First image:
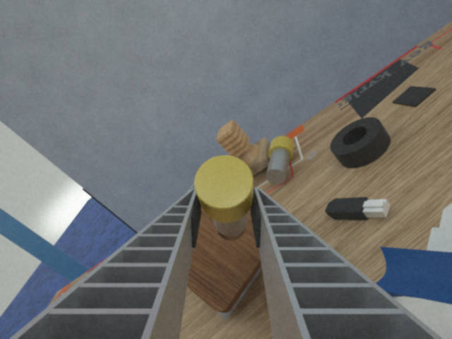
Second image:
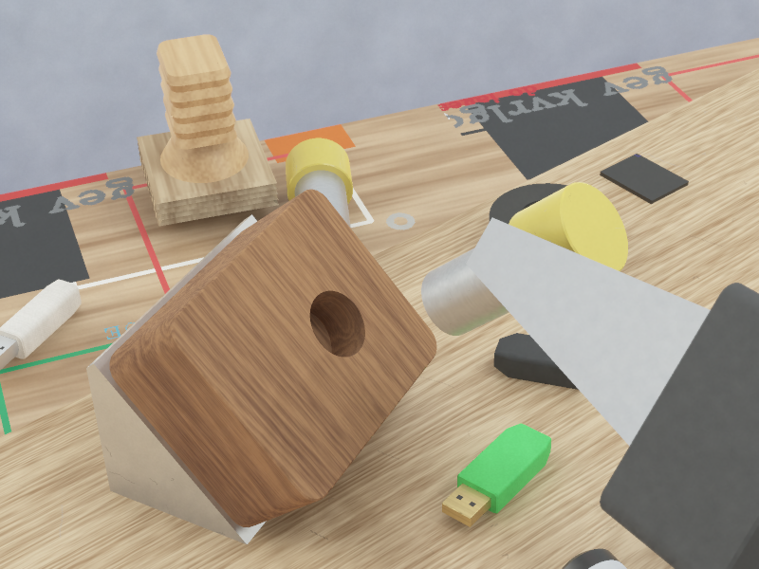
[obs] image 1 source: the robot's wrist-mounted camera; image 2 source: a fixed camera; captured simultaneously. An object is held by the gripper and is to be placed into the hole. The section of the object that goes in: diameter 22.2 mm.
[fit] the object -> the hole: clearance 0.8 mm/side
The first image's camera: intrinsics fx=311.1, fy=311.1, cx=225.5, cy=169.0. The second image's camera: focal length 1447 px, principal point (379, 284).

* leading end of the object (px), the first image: (230, 219)
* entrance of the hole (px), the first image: (231, 226)
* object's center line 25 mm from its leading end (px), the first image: (228, 206)
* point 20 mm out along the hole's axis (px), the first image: (229, 219)
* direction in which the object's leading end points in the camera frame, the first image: [0.07, 0.45, 0.89]
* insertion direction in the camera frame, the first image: [0.09, 0.43, 0.90]
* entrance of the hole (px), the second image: (337, 323)
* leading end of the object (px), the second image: (447, 302)
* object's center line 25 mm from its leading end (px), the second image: (504, 273)
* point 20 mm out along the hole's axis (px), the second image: (375, 304)
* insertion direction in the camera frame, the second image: [-0.64, 0.34, 0.69]
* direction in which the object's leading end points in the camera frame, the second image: [-0.65, 0.35, 0.67]
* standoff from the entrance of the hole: 51.7 mm
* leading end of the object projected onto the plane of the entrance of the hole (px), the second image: (345, 353)
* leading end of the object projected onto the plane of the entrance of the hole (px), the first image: (235, 238)
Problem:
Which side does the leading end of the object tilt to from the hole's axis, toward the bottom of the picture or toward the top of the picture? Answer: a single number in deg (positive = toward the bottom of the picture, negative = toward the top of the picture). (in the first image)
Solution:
1
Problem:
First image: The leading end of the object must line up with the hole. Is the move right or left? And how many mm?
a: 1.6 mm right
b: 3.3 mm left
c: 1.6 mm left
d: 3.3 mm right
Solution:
b
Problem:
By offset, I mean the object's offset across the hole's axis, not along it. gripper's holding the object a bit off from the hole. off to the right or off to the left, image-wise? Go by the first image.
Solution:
to the right
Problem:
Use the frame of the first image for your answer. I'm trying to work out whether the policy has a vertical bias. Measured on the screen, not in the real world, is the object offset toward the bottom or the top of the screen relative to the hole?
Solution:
Bottom
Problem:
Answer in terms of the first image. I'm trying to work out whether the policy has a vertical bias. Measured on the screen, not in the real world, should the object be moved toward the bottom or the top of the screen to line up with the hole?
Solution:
Top
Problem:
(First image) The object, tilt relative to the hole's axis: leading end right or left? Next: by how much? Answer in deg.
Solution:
1° left
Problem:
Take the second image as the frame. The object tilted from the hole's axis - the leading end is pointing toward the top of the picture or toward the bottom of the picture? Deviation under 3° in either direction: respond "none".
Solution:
none
